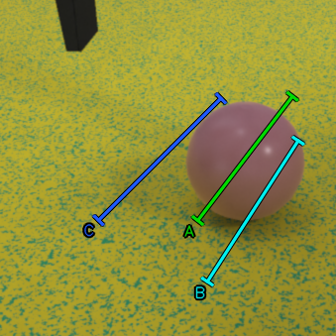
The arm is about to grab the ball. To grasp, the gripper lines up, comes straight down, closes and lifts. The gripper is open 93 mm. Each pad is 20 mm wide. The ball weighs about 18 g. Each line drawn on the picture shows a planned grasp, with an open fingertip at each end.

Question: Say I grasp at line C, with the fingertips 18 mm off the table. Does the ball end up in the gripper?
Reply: No
